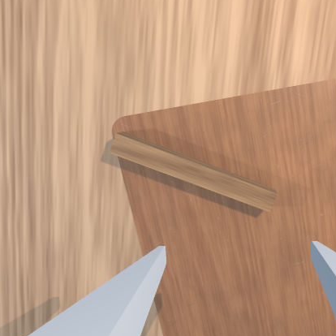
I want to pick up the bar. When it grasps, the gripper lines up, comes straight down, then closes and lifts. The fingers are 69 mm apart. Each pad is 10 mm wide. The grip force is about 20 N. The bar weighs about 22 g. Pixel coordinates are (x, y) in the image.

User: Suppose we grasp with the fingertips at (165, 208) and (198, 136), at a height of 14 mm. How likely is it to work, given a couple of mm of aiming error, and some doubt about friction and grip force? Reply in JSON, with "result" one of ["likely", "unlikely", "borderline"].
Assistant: {"result": "borderline"}
